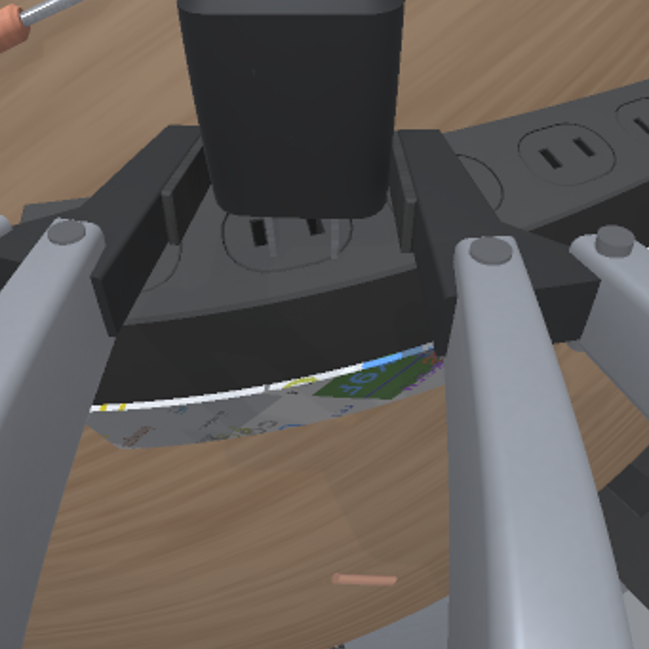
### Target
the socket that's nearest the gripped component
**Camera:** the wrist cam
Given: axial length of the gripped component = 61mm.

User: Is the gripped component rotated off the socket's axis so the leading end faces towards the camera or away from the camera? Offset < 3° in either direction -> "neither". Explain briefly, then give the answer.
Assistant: Leading end at (305, 247)
50 mm back along its center line: (293, 44)
If it were straight, that would be at (287, 42)
The difference has a component of 1.9 px towards the camera
At about 3.23 px/mm, that's 1.9 / 3.23 = 0.6 mm
Its rear end leans asin(0.6 / 50) = 1° that way, so its leading end points away from the camera
Final answer: neither
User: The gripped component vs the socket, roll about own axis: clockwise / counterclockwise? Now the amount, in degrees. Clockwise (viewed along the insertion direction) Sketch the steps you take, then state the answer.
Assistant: Across its leading end, its midline runs from (272, 246) to (338, 248)
Matched to the socket, that would run from (272, 253) to (337, 240)
So it's rolled about 17° clockwise
Final answer: clockwise, 17°
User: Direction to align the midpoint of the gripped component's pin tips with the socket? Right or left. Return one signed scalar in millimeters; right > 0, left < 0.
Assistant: -3.5
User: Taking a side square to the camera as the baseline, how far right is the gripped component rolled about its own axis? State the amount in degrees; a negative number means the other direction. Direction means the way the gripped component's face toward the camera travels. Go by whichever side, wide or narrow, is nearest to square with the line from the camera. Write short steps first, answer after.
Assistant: Across its leading end, its midline runs from (272, 246) to (338, 248)
Square to the camera, that would run from (271, 249) to (338, 245)
So it's rolled about 6° left
Final answer: -6
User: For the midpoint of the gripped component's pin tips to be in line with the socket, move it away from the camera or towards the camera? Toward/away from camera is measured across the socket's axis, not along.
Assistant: away
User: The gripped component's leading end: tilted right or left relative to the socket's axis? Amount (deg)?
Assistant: left, 1°
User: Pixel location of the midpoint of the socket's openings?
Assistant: (286, 226)
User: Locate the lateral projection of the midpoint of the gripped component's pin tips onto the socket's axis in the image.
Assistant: (286, 222)
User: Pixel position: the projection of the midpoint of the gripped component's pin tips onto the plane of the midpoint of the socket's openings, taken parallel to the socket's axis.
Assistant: (305, 251)
